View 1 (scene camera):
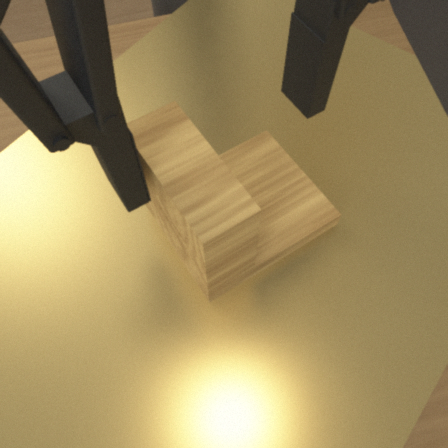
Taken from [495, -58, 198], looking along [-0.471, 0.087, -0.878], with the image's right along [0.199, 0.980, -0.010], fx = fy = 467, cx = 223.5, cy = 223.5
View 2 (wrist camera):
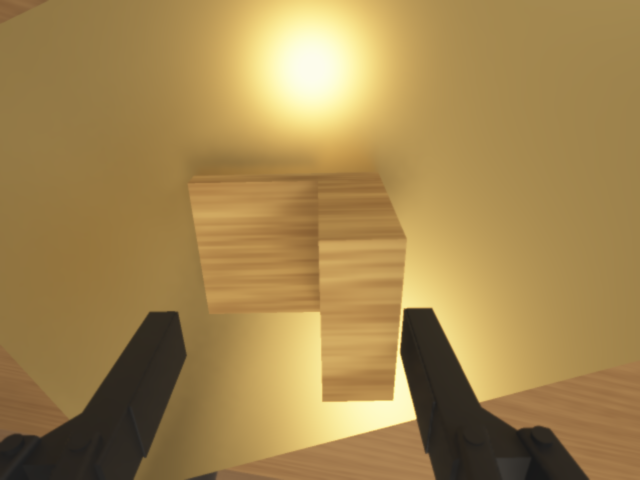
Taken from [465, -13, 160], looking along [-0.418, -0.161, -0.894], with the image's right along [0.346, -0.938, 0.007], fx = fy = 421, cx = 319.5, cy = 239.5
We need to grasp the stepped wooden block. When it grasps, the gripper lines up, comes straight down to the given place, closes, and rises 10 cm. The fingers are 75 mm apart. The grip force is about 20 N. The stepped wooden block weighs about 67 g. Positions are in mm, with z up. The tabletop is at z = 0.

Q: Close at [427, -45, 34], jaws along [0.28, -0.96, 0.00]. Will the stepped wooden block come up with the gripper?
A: Yes
